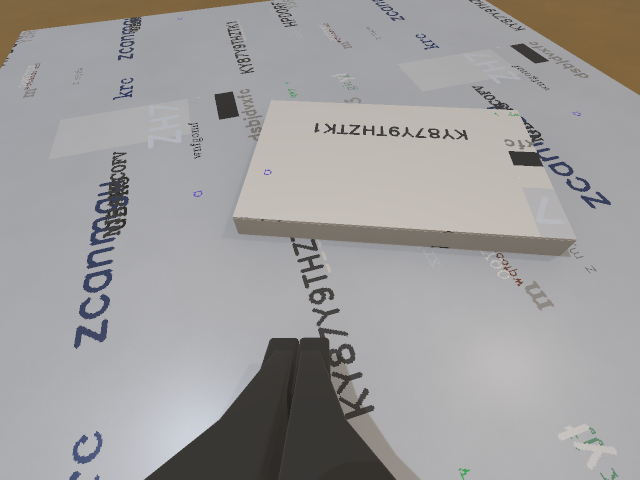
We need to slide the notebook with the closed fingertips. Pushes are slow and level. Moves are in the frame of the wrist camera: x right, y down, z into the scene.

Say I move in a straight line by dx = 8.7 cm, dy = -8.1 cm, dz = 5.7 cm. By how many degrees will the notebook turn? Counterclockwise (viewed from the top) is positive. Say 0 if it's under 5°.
33
